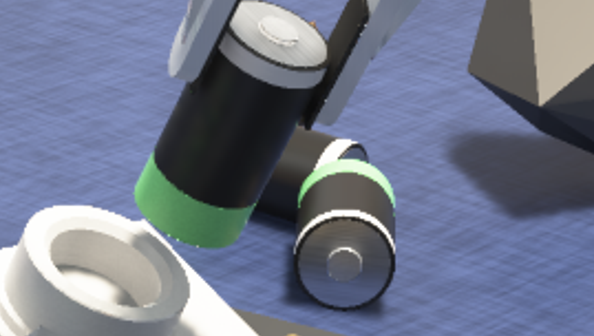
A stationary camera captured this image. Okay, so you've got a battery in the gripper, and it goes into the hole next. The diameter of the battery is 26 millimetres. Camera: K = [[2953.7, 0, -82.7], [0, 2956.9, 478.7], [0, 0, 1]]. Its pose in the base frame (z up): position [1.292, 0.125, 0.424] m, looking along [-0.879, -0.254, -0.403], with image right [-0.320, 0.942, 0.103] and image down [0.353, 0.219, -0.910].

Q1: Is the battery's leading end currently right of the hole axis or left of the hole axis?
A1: Right
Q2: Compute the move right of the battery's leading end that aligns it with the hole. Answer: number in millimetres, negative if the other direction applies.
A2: -11
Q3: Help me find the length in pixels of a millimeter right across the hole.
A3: 4.4
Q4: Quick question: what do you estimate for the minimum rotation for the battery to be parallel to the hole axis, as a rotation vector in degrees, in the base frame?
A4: [0, 0, 0]
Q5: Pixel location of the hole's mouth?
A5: (108, 261)
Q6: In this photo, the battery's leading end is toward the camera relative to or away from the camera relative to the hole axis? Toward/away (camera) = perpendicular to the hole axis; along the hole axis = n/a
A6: Away
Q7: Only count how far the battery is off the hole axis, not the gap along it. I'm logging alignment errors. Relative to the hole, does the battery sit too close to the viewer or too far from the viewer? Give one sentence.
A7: It sits too far from the viewer.
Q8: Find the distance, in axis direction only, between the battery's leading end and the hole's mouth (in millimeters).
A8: 12 mm
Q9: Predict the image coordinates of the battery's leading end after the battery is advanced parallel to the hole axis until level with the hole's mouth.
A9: (165, 253)
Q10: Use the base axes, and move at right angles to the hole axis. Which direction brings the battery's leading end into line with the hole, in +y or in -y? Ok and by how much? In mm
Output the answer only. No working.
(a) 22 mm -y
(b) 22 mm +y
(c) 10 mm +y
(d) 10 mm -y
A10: d
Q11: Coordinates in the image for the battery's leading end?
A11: (186, 212)
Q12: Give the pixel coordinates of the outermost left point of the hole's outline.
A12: (54, 234)
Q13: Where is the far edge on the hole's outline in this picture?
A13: (123, 232)
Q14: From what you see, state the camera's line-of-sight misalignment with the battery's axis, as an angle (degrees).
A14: 59°
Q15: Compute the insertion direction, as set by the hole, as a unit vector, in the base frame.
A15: [-0.18, -0.31, -0.93]
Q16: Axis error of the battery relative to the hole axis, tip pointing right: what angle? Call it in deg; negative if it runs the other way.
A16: 0
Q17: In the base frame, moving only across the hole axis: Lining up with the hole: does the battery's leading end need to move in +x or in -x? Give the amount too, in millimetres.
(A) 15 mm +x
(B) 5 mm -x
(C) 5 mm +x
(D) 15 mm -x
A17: A
